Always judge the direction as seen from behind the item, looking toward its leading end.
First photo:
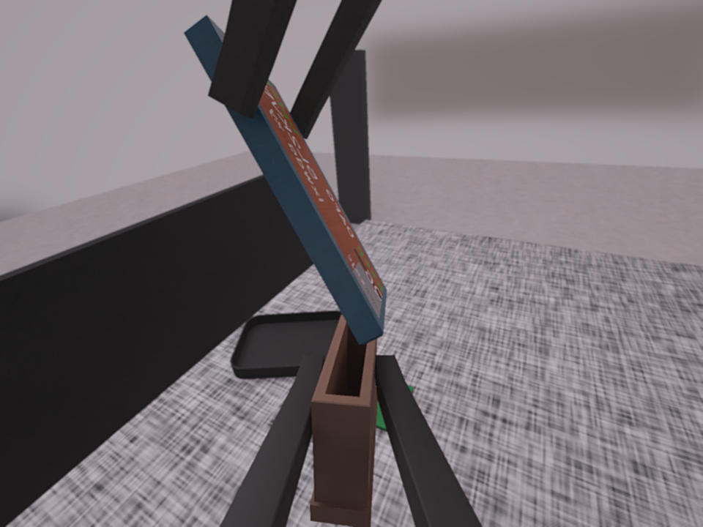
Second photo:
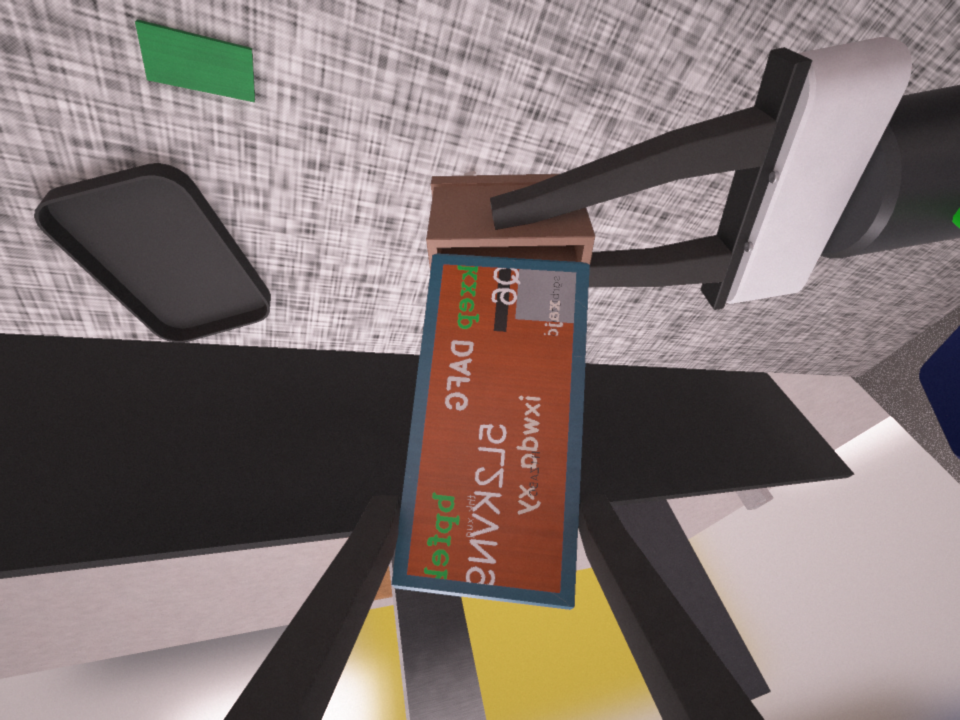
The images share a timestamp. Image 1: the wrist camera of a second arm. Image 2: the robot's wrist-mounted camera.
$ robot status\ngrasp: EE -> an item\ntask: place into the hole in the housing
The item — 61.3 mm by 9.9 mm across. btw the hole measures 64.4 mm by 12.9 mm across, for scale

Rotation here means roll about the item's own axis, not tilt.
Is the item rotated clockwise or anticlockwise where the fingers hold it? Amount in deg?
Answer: 3 degrees anticlockwise

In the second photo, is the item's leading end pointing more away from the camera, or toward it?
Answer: away
